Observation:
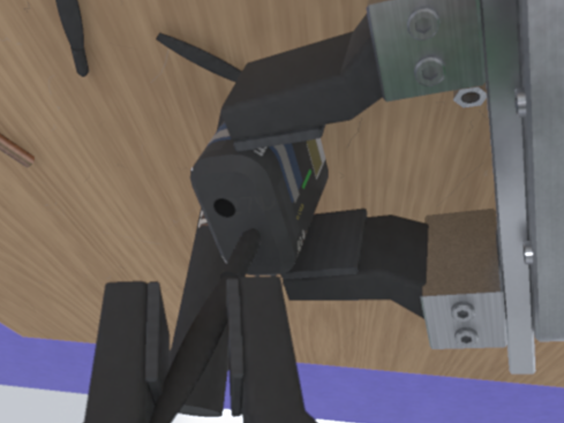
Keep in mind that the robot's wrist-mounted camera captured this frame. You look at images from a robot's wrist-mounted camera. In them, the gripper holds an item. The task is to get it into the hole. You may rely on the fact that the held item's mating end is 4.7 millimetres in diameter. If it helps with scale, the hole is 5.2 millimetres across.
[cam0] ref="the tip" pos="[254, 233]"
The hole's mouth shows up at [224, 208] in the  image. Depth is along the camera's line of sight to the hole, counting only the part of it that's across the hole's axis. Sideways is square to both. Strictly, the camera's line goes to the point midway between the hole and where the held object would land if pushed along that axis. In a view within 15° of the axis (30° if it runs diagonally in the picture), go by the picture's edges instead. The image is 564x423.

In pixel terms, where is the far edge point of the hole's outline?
[220, 215]
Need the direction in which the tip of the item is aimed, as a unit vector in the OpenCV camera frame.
[0.32, -0.68, 0.65]
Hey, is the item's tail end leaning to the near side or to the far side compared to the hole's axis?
Far side
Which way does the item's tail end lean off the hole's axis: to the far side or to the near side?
Far side
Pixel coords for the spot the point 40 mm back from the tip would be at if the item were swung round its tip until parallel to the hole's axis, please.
[184, 374]
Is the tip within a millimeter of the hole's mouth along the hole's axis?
Yes
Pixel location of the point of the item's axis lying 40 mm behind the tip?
[181, 380]
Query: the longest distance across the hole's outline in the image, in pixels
24 px
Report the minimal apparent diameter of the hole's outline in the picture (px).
17 px
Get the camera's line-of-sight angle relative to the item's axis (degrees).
46.6°
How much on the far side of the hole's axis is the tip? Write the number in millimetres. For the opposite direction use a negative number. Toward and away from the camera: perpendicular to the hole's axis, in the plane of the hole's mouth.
2.2
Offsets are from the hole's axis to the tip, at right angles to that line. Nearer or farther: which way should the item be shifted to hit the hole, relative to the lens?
Nearer
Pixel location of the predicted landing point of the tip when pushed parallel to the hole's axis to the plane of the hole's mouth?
[254, 232]
